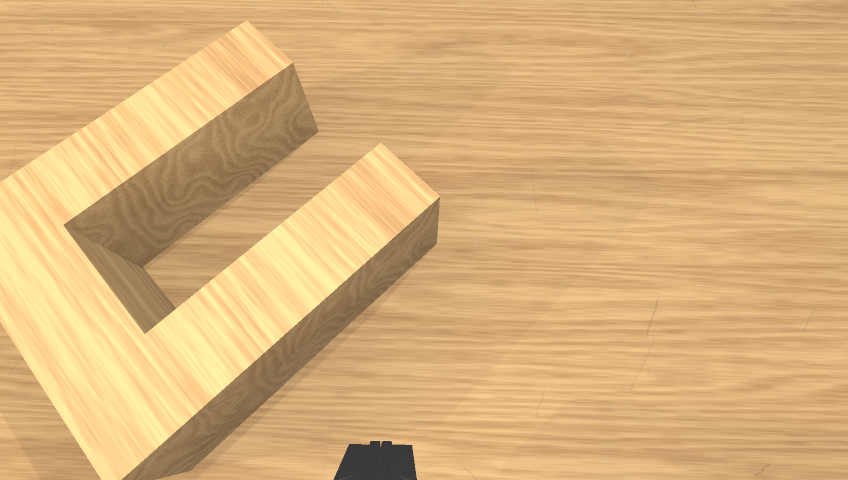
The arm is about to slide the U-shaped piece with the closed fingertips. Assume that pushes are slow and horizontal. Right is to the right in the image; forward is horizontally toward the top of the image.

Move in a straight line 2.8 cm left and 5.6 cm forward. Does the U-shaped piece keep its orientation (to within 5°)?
No.

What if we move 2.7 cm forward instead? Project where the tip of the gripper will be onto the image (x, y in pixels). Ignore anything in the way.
(385, 353)
